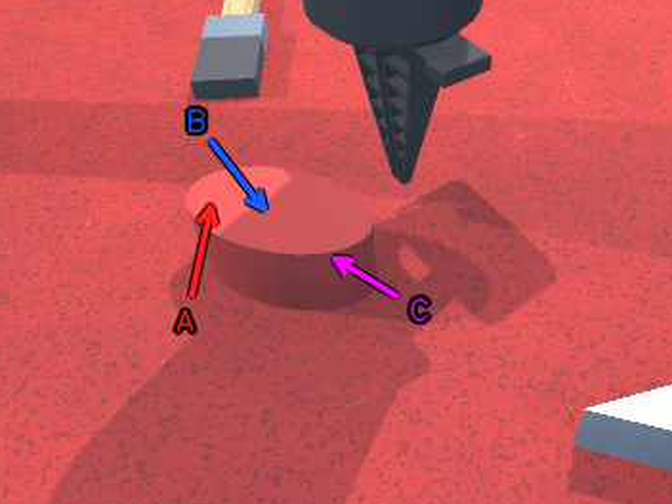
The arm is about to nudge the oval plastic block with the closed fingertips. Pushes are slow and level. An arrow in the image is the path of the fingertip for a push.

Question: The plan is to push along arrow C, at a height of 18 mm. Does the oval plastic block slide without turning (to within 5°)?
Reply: Yes
